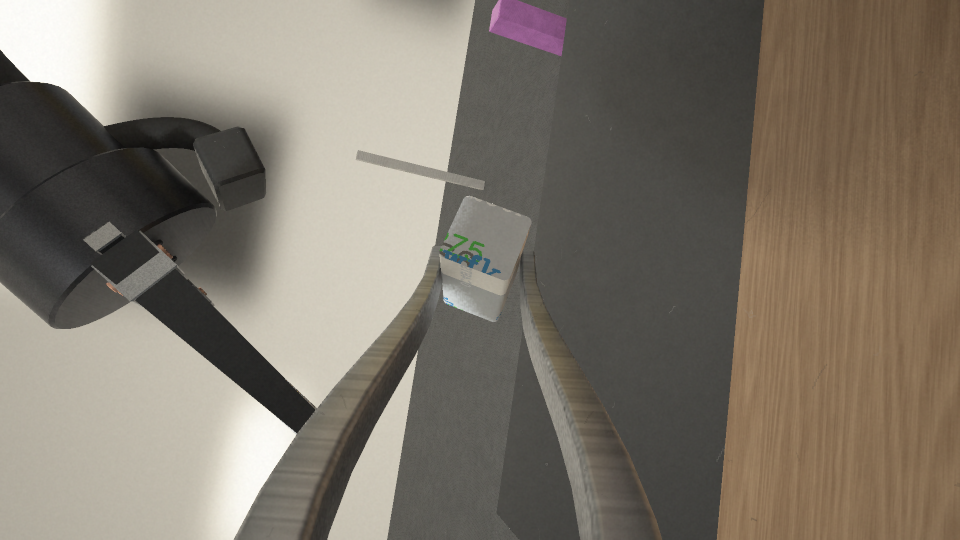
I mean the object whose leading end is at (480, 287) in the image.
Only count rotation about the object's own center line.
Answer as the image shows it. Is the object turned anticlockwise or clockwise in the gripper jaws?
clockwise
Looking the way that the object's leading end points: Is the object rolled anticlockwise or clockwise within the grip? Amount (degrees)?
clockwise, 17.8 deg
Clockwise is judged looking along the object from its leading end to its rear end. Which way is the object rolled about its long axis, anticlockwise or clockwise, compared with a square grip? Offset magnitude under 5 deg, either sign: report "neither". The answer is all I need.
anticlockwise
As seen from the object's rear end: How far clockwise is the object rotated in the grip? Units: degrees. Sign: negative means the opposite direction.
17.8
